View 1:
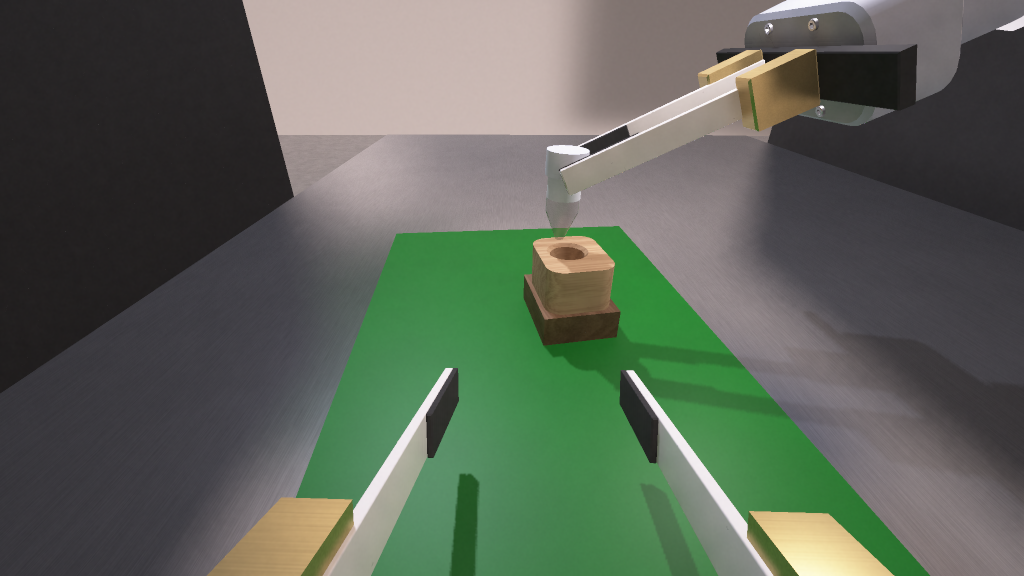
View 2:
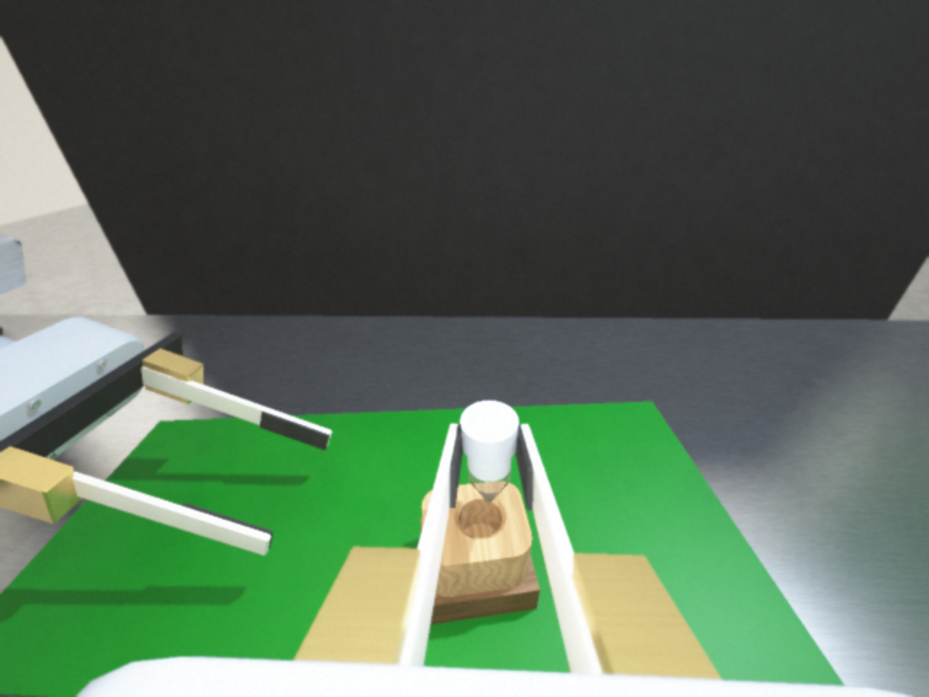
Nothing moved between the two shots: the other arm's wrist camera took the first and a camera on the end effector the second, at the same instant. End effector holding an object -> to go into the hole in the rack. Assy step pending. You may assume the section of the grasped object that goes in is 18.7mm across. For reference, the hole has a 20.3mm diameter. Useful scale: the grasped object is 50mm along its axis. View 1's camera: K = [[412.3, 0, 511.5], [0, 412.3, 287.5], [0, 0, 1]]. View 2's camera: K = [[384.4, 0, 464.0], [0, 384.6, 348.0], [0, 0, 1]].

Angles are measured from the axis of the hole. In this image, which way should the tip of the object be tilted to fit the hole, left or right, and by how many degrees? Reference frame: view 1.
Right, 2.0 degrees

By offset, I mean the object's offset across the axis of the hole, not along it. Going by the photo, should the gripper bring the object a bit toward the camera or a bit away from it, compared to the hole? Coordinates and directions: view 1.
A bit toward the camera, 3.3 mm.

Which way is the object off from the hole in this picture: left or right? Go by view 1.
left

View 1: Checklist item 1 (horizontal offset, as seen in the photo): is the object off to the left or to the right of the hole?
Left

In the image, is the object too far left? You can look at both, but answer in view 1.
Yes
